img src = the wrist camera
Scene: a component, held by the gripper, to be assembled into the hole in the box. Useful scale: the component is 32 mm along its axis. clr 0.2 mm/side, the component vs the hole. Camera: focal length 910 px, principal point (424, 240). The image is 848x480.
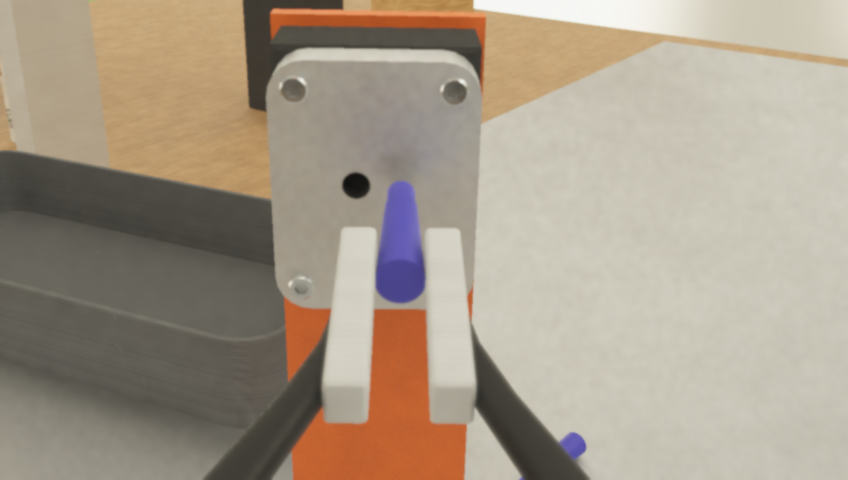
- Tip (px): (401, 192)
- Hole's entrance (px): (356, 185)
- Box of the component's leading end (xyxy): [387, 180, 414, 204]
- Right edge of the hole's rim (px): (370, 186)
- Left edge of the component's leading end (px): (387, 191)
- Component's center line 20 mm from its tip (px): (400, 244)
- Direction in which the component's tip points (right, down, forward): [-0.02, -0.50, 0.87]
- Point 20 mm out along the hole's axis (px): (350, 224)
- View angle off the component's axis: 27 degrees
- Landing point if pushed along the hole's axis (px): (401, 180)
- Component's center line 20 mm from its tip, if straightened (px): (400, 234)
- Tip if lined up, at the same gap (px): (354, 197)
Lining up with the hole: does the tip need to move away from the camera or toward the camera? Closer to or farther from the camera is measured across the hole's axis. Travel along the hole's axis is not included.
Away
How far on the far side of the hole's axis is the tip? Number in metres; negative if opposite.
-0.002
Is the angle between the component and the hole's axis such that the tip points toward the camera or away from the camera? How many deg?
6 degrees toward
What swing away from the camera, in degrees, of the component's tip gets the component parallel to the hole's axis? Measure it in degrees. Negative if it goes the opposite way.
6
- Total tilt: 6 degrees
